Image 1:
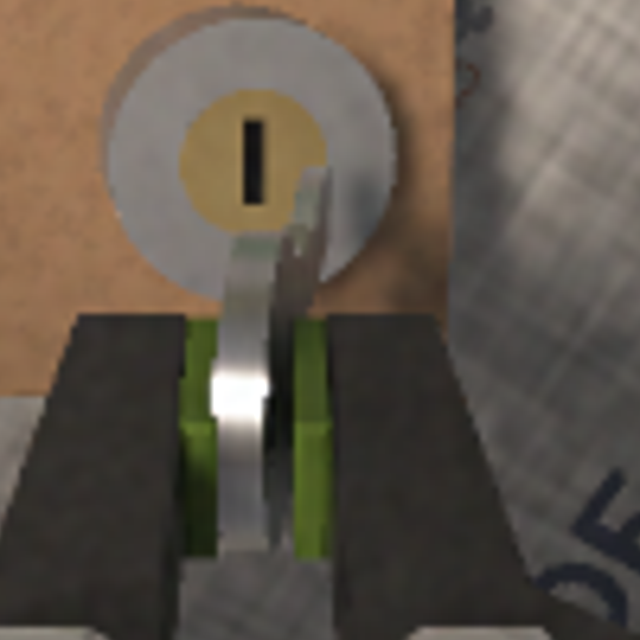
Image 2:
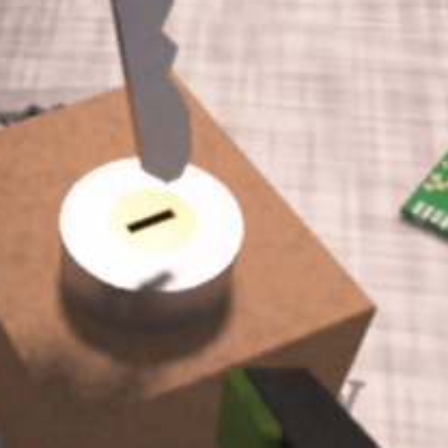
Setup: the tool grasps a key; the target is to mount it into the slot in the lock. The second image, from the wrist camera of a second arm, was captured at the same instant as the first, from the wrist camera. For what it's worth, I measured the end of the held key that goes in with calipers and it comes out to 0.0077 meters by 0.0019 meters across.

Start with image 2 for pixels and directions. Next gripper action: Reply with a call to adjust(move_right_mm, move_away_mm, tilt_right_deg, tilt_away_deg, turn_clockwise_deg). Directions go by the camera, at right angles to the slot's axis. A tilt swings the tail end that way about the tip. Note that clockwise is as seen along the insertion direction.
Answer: adjust(-2.0, 3.0, 14, -11, 1)
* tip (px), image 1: (320, 191)
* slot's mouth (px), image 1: (253, 162)
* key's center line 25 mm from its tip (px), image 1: (288, 297)
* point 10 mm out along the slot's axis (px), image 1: (274, 185)
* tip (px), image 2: (171, 178)
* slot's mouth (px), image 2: (150, 221)
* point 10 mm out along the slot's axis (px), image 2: (157, 173)
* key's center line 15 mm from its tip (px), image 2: (155, 82)
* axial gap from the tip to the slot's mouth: 12.3 mm
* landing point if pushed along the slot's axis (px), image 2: (162, 237)
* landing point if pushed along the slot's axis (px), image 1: (292, 162)
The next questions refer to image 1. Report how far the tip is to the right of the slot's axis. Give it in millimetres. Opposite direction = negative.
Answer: 3.6
